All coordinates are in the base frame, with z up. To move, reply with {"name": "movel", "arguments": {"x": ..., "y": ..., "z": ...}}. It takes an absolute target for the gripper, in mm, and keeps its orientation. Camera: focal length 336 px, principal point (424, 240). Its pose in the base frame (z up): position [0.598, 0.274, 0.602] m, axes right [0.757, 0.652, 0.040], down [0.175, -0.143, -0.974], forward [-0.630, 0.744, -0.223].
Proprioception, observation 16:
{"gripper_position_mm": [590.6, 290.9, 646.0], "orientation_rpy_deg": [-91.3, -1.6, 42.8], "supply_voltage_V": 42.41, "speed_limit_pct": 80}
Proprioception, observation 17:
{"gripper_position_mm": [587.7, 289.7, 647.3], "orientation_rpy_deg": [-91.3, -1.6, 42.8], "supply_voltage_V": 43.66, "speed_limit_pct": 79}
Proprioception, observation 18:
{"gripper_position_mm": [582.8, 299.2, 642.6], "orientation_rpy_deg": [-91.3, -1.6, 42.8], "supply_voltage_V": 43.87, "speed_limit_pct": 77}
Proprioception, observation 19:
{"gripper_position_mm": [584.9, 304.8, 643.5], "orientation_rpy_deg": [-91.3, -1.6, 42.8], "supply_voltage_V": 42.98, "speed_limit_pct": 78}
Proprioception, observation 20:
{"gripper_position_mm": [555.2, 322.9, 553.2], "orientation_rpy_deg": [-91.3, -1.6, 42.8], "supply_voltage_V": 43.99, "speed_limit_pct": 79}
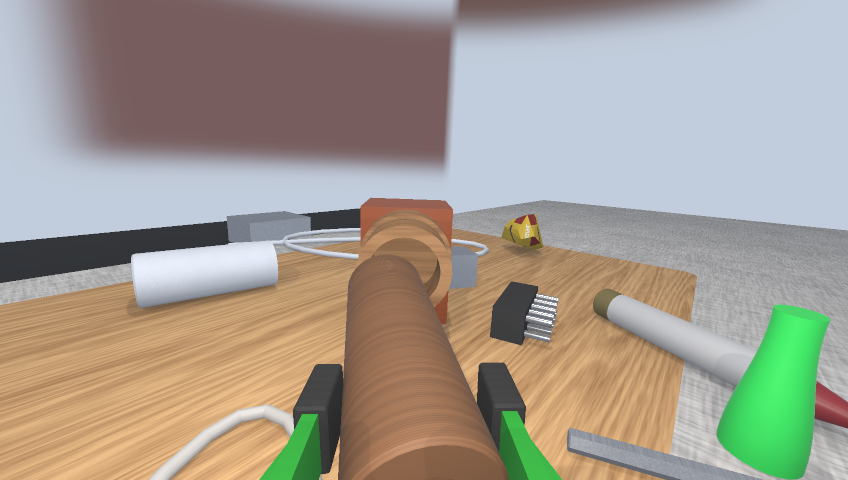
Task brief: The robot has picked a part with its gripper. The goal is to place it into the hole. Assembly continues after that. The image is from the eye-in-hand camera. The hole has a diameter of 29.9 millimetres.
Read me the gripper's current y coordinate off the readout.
322.9 mm

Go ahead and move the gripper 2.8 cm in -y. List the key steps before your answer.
Now at [555.2, 322.9, 553.2]
Move by [0.0, -28.0, 0.0]
x: 555.2 + 0.0 = 555.2
y: 322.9 - 28.0 = 294.9
z: 553.2 + 0.0 = 553.2
So: {"name": "movel", "arguments": {"x": 555.2, "y": 294.9, "z": 553.2}}
